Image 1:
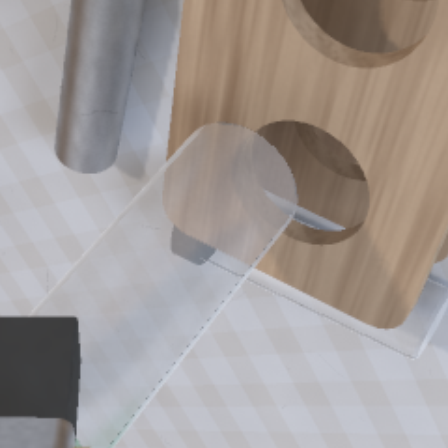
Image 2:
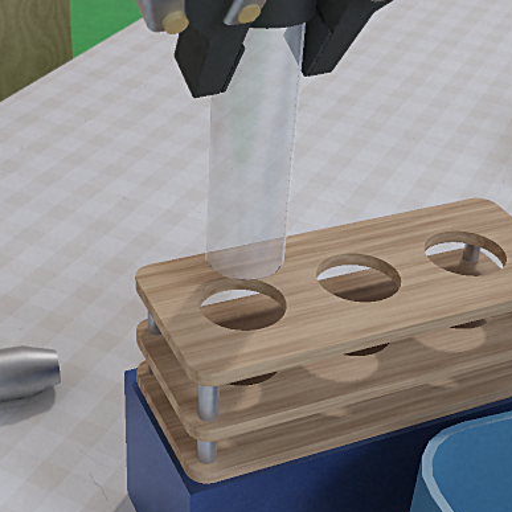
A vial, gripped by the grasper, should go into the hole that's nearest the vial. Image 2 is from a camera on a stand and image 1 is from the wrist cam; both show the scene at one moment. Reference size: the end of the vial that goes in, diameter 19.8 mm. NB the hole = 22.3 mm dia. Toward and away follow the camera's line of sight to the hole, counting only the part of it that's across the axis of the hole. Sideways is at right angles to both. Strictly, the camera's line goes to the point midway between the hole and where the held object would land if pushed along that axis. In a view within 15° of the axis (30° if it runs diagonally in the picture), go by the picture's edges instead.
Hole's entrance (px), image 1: (303, 185)
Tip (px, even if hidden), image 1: (241, 178)
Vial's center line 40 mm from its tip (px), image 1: (95, 351)
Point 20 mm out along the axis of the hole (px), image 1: (239, 265)
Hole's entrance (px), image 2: (242, 303)
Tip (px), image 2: (244, 260)
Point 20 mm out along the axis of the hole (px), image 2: (246, 235)
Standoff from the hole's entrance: 8 mm
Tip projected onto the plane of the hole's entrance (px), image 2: (243, 284)
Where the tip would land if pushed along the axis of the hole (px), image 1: (265, 149)
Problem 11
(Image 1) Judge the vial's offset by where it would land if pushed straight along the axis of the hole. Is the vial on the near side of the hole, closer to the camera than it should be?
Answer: Yes
